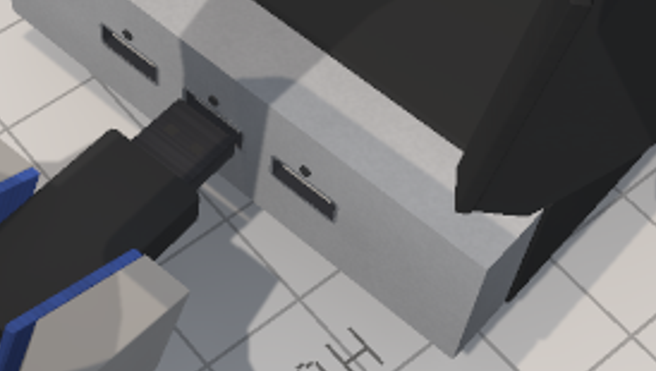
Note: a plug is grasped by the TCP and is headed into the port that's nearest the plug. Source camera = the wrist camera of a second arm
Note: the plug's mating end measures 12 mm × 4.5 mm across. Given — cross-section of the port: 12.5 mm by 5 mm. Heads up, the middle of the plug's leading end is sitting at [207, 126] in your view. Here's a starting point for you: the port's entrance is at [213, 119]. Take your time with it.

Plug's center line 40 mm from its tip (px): [25, 289]
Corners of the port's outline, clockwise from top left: [185, 88], [243, 133], [242, 150], [185, 106]
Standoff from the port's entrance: 0.0016 m
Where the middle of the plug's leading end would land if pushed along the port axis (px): [213, 120]
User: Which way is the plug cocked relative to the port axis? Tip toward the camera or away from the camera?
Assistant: Away
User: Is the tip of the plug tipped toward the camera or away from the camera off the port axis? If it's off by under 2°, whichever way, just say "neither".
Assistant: Away
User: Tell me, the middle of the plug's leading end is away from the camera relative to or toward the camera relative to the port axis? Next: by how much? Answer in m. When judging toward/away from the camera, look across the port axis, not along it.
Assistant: Away, 0.0001 m
